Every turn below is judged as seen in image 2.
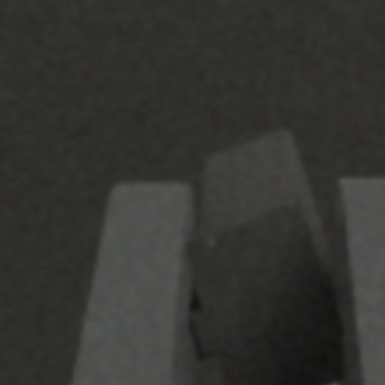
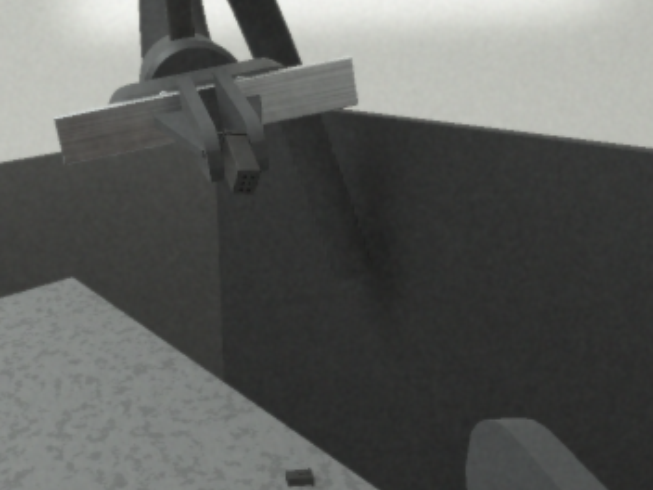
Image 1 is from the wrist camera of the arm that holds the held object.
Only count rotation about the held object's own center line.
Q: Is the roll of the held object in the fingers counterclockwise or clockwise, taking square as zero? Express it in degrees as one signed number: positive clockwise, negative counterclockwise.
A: 18.2
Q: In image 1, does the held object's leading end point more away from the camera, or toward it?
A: away
